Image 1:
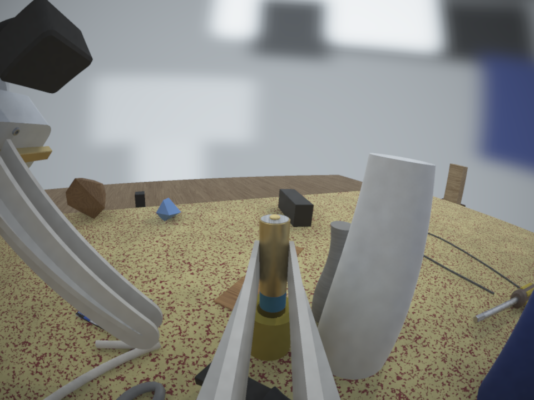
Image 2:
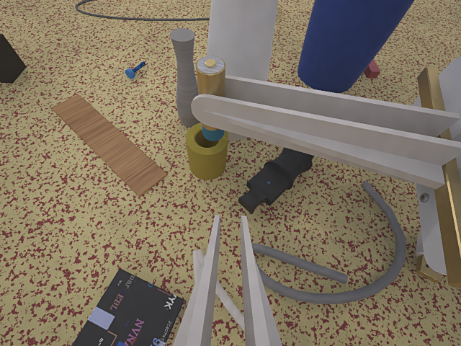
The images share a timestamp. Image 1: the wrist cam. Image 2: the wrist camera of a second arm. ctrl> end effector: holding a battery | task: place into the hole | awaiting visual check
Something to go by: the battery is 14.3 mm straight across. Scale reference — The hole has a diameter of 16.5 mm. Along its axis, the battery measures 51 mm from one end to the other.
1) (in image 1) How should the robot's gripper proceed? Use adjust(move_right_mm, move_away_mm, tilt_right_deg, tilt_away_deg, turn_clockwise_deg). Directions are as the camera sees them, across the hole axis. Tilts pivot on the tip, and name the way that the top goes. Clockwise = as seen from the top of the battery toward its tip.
adjust(-0.5, 4.4, 3, -1, 0)
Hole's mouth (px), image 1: (271, 307)
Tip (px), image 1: (272, 304)
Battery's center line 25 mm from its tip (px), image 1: (273, 265)
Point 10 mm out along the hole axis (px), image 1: (272, 294)
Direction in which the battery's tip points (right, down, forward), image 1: [-0.01, 0.97, 0.25]
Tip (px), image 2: (213, 132)
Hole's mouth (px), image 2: (207, 137)
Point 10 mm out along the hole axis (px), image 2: (207, 127)
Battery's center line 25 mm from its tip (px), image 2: (212, 104)
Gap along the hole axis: 6.2 mm
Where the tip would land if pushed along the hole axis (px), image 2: (213, 138)
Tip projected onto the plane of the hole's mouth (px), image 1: (271, 312)
